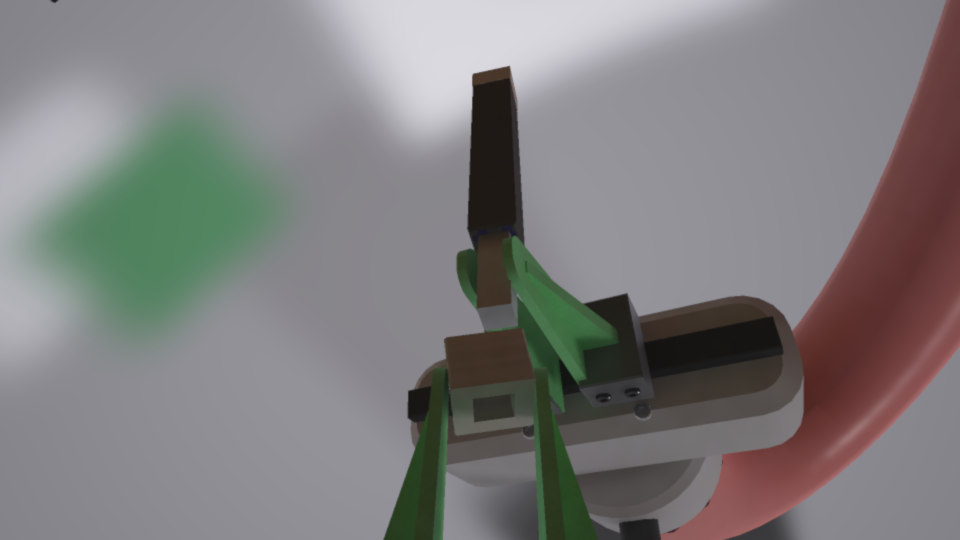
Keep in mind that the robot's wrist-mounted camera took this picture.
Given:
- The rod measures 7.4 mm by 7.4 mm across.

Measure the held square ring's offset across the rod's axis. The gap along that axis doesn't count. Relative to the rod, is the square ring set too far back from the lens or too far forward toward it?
Too far back from the lens, 3 mm.
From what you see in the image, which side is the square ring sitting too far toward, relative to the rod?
The left
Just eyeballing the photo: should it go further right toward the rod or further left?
It should go further right.
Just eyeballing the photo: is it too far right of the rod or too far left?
It's too far left.
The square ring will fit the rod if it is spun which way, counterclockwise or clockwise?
counterclockwise
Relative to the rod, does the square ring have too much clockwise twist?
Yes.
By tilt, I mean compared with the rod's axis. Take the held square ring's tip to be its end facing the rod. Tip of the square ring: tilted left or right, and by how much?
Left by 9°
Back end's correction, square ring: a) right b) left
b
